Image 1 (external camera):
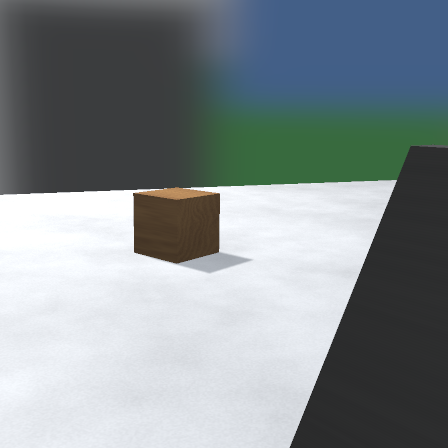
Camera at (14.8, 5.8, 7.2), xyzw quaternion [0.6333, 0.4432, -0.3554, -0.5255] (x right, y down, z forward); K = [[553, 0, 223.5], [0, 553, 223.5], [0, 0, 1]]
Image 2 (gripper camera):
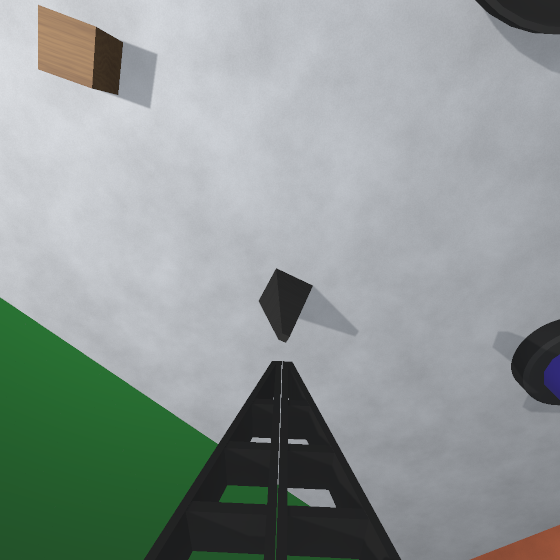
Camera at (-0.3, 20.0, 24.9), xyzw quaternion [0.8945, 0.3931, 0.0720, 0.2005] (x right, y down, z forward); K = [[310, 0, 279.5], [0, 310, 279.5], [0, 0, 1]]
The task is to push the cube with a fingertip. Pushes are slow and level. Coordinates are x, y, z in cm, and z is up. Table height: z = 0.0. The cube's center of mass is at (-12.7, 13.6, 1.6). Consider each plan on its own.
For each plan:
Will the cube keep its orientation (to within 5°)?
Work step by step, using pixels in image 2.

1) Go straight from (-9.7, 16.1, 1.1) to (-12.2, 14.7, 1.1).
Center of mass: (82, 55)
Path: (147, 64) to (102, 50)
Looking along the push, its line passes 0.6 cm right of the center of mass.
Pushing on the right turns it counterclockwise.
Answer: No.

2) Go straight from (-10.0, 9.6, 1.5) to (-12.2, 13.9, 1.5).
Center of mass: (82, 55)
Path: (84, 137) to (91, 58)
Looking along the push, its line passes 0.5 cm right of the center of mass.
Pushing on the right turns it counterclockwise.
Answer: No.

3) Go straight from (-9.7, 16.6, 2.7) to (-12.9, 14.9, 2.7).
Center of mass: (82, 55)
Path: (141, 52) to (78, 29)
Looking along the push, its line passes 1.2 cm right of the center of mass.
Pushing on the right turns it counterclockwise.
Answer: No.

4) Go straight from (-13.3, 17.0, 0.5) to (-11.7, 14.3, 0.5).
Center of mass: (82, 55)
Path: (114, 5) to (110, 63)
Looking along the push, its line passes 1.1 cm left of the center of mass.
Pushing on the left turns it clockwise.
Answer: No.

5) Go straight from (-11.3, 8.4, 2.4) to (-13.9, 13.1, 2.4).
Center of mass: (82, 55)
Path: (50, 134) to (52, 41)
Looking along the push, its line passes 1.3 cm left of the center of mass.
Pushing on the left turns it clockwise.
Answer: No.

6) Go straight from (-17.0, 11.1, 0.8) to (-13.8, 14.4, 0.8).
Center of mass: (82, 55)
Path: (10, 30) to (81, 32)
Looking along the push, its line passes 1.4 cm left of the center of mass.
Pushing on the left turns it clockwise.
Answer: No.
